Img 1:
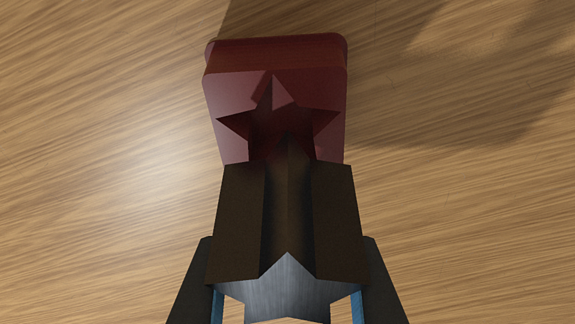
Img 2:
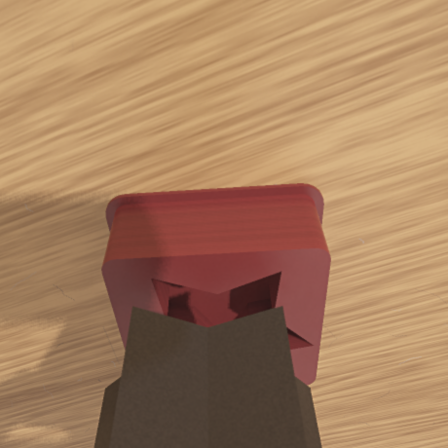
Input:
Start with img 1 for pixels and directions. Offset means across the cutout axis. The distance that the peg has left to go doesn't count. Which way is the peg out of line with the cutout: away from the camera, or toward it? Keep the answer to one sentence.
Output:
It is out of line away from the camera.

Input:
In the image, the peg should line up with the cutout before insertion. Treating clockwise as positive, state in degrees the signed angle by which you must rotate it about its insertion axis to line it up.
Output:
-4°

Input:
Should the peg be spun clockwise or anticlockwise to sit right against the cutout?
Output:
anticlockwise

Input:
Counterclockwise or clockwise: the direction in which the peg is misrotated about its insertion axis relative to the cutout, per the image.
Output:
clockwise

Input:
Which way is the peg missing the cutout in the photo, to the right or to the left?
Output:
It's missing it to the right.

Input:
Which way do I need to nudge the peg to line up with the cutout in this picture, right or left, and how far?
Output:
Left, 3.0 mm

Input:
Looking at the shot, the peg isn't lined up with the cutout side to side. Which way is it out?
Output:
Right
